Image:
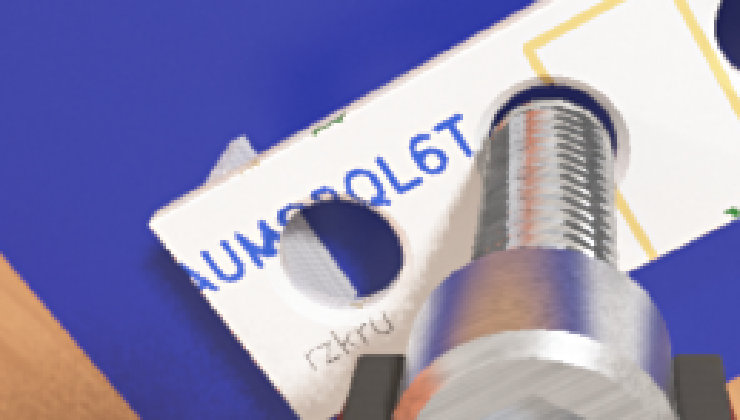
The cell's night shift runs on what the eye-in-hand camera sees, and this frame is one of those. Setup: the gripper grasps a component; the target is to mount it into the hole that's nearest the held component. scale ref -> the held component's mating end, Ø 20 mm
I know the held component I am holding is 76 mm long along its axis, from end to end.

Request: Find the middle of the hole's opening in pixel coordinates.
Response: (552, 150)
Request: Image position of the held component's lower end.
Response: (550, 155)
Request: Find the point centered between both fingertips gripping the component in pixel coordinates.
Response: (540, 376)
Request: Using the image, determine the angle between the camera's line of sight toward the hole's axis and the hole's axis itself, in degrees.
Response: 22.9°
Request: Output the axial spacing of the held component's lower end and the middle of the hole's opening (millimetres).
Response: 3 mm
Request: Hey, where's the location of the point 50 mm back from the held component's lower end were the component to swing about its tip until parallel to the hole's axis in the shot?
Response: (539, 317)
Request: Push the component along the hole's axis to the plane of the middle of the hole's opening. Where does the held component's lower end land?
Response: (551, 149)
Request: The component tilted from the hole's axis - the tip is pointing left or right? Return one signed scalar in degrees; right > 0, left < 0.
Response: -0.4
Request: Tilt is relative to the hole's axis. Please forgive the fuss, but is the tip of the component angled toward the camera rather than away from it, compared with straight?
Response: Yes
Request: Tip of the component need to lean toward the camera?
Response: No
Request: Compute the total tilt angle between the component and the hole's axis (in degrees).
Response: 2.3°
